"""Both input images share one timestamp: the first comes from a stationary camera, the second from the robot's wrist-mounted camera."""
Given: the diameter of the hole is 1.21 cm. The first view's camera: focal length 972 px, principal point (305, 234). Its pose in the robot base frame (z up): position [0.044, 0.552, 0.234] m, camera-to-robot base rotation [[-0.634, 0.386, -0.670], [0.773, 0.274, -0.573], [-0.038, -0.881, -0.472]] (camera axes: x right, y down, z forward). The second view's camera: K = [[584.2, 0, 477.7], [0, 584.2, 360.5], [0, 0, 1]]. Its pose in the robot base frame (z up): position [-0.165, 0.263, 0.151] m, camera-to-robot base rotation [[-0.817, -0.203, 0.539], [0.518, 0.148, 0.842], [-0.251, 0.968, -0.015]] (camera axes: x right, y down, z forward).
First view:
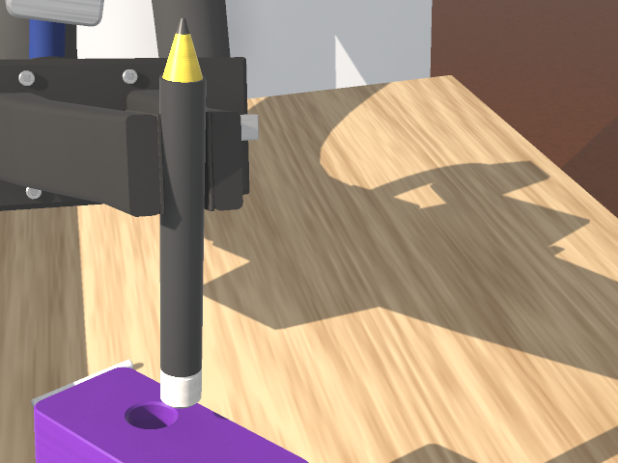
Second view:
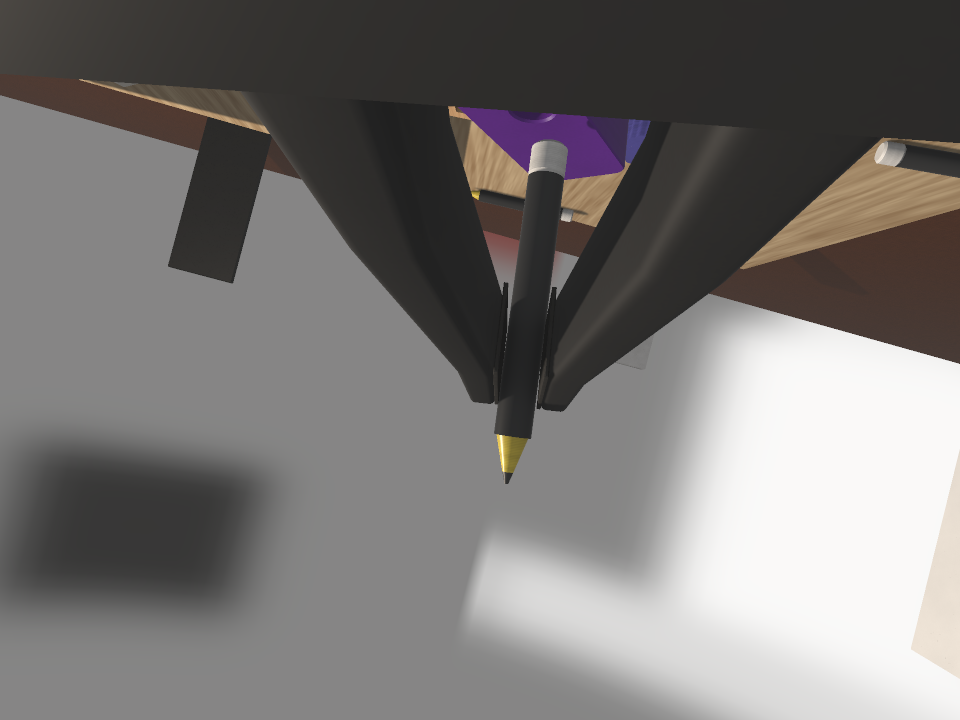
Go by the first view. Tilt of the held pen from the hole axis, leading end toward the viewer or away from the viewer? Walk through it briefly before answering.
Leading end at (181, 399)
50 mm back along its center line: (182, 211)
If it were straight, that would be at (185, 209)
The difference has a component of 2.1 px toward the viewer
At about 1.47 px/mm, that's 2.1 / 1.47 = 1.4 mm
Its tail end leans asin(1.4 / 50) = 2° that way, so its leading end points away from the viewer
So: Away
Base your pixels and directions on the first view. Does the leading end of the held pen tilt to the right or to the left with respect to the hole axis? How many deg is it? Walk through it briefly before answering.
Leading end at (181, 399)
50 mm back along its center line: (182, 211)
If it were straight, that would be at (185, 209)
The difference has a component of 3.9 px to the left
At about 4.41 px/mm, that's 3.9 / 4.41 = 0.9 mm
Its tail end leans asin(0.9 / 50) = 1° that way, so its leading end points to the right
So: 1° right
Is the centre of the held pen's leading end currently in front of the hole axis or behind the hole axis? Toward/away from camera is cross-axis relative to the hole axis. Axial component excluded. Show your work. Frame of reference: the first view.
The first view: leading end at (181, 399), hole at (151, 415)
The second view: leading end at (550, 146), hole at (532, 110)
Let g be the gap along the axis, d the offset away from the first view's camera, and s the offset to the right in the first view
s ≈ 7.3 mm
In the first view it looks 3.7 mm out along the axis: 0.85 g + 0.52 d - 0.01 s = 3.7
In the second view it looks 8.7 mm out along the axis: 0.87 g - 0.48 d + 0.12 s = 8.7
Solving: g = 6.8 mm, d = -3.9 mm
So: In front
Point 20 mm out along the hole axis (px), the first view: (152, 344)
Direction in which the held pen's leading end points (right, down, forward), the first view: [-0.05, 0.92, 0.38]
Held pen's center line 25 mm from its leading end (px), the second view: (538, 232)
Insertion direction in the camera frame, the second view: [0.11, -0.99, 0.10]
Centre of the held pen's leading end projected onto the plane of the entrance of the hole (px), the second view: (552, 123)
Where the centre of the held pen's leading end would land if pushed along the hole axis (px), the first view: (180, 423)
